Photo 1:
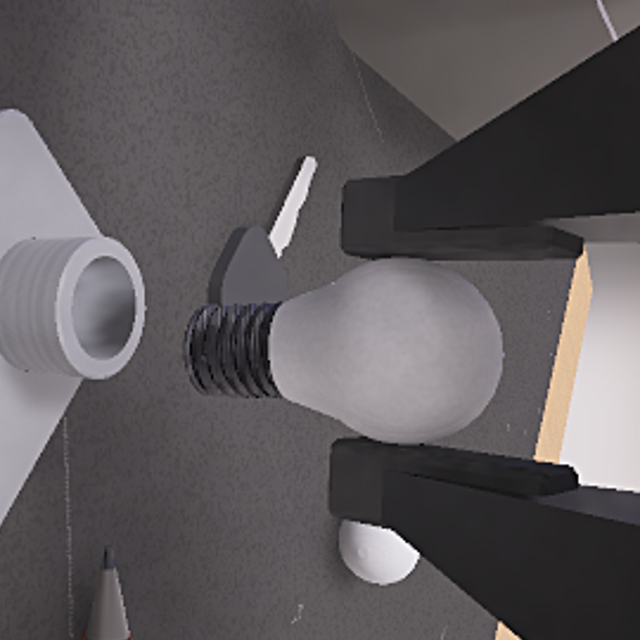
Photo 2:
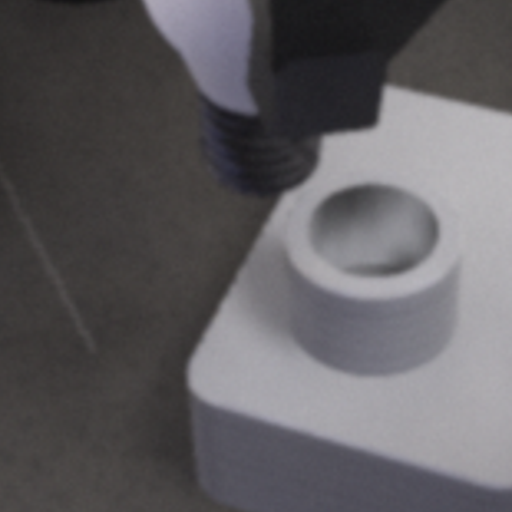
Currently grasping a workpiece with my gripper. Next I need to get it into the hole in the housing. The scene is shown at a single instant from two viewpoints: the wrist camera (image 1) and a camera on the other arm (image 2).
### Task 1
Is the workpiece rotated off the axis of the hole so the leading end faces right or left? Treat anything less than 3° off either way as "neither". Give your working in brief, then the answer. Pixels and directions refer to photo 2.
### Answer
Leading end at [261, 155]
10 mm back along its center line: [259, 83]
If it were straight, that would be at [258, 77]
The difference has a component of 1.6 px right
At about 10.65 px/mm, that's 1.6 / 10.65 = 0.2 mm
Its rear end leans asin(0.2 / 10) = 1° that way, so its leading end points left
So: neither

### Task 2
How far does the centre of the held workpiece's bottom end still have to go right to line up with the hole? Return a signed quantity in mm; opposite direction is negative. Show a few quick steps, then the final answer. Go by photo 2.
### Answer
Leading end at [261, 155], hole at [373, 229]
Gap along the axis ≈ 9.1 mm
Pushed straight in, it lands at [264, 221]
Its miss has a component of 108.2 px left
Scale that way ≈ 9.92 px/mm
Offset = 108.2 / 9.92 = 10.9 mm
So: 10.9

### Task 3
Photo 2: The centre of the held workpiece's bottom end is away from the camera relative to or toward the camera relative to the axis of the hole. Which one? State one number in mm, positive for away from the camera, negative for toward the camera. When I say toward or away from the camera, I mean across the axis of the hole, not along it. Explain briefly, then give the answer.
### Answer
Photo 2: leading end at [261, 155], hole at [373, 229]
Photo 1: leading end at [206, 350], hole at [105, 308]
Let g be the gap along the axis, d the offset away from photo 2's camera, and s the offset to the right in photo 2
s ≈ -10.9 mm
In photo 2 it looks 7.1 mm out along the axis: 0.7 g + 0.71 d + 0.03 s = 7.1
In photo 1 it looks 13.3 mm out along the axis: 0.79 g - 0.2 d - 0.59 s = 13.3
Solving: g = 9.1 mm, d = 1.5 mm
So: 1.5

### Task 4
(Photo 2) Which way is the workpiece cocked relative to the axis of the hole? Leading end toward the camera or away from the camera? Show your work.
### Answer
If it were straight, the workpiece would be seen about 47° from end-on
It's seen about 43° from end-on
Its rear end leans 47 - 43 = 4° toward the camera, so its leading end points away from the camera
So: away

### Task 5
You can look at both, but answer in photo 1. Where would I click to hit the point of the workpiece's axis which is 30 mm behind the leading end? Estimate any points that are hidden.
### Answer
[446, 349]

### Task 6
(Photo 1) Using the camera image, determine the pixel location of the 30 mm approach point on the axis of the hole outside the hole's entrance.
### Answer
[328, 319]

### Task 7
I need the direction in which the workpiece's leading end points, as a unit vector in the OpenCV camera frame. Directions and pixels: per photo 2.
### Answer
[0.03, 0.68, 0.73]

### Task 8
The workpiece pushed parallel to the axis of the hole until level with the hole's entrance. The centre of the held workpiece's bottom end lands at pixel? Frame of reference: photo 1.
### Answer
[148, 345]

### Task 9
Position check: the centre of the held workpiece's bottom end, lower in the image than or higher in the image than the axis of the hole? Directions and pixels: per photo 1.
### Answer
lower

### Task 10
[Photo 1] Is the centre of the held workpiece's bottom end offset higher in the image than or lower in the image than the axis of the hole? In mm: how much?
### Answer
lower, 4.6 mm

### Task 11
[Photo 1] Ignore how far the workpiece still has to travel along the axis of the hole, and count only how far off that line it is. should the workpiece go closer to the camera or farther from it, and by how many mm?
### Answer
closer to the camera, 10.0 mm
